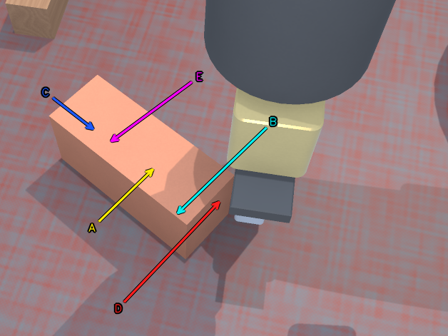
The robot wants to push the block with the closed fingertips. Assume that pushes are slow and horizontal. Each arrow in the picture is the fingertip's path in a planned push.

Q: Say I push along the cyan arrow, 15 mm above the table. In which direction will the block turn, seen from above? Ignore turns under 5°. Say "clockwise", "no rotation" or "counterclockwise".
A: clockwise
